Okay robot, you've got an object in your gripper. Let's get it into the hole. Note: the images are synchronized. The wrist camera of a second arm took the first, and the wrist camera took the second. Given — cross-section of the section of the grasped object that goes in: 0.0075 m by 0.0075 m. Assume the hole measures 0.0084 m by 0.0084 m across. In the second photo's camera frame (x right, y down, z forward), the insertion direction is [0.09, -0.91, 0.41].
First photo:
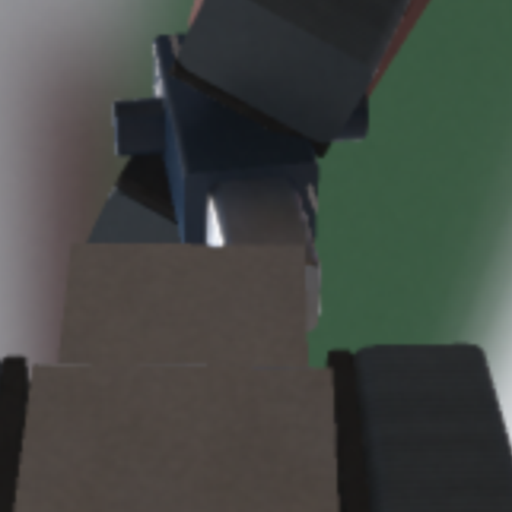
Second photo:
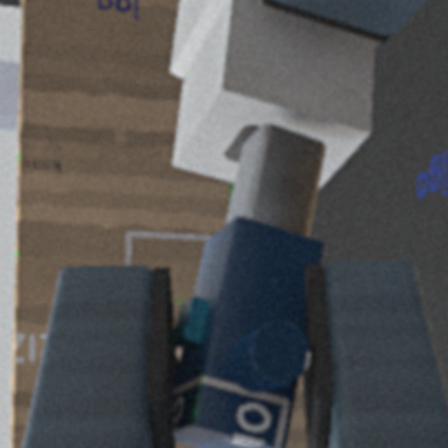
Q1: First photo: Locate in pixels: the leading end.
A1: [274, 303]
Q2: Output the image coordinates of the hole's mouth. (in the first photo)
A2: [188, 325]
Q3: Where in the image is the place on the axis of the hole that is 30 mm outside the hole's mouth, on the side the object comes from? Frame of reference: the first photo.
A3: [197, 90]
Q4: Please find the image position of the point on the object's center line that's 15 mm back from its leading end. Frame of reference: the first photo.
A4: [244, 190]
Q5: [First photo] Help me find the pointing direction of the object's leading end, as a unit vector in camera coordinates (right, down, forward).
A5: [0.12, 0.70, -0.71]
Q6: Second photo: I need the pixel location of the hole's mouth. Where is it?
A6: [267, 150]
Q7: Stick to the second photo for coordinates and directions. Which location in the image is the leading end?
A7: [284, 143]
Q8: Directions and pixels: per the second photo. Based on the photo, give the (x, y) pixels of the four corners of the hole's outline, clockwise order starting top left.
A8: [246, 122], [316, 142], [287, 176], [220, 158]
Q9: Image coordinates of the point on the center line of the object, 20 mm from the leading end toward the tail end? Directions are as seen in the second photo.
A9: [247, 319]
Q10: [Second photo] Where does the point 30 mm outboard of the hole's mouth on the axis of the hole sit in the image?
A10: [244, 399]
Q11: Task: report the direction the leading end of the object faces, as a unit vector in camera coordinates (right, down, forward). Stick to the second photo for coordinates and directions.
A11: [0.20, -0.94, 0.28]
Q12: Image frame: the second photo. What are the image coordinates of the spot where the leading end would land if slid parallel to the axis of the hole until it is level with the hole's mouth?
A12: [287, 119]
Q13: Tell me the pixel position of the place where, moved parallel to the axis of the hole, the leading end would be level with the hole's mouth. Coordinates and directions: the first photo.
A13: [274, 330]
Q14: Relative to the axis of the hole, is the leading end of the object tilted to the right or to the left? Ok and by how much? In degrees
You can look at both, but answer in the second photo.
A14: 6° right
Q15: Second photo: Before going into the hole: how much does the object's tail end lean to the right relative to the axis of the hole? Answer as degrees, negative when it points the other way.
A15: -6
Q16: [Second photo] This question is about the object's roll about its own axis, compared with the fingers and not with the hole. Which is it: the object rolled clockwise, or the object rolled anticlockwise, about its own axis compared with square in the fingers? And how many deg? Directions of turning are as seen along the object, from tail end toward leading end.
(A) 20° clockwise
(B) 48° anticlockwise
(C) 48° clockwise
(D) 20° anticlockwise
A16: A
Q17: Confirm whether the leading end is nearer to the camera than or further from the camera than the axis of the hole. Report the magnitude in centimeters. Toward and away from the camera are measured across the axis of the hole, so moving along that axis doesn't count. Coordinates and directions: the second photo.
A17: 0.7 cm nearer
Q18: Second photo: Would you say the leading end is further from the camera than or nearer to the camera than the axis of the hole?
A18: nearer
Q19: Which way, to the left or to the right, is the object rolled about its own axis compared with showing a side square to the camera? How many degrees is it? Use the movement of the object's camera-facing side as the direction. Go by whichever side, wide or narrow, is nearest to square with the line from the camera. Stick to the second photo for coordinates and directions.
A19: 17° right
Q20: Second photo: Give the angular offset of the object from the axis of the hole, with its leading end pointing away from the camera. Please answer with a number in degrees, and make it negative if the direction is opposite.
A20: -8
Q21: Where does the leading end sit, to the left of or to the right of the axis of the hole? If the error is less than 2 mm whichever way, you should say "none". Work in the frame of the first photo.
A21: right
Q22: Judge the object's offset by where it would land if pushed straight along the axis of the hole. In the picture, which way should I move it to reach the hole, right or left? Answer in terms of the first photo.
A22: left
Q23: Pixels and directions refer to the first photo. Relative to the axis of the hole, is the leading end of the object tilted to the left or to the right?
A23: right
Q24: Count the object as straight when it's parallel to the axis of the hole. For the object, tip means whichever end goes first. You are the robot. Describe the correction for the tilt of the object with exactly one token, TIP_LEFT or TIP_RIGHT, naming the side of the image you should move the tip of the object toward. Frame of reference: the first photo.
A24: TIP_LEFT
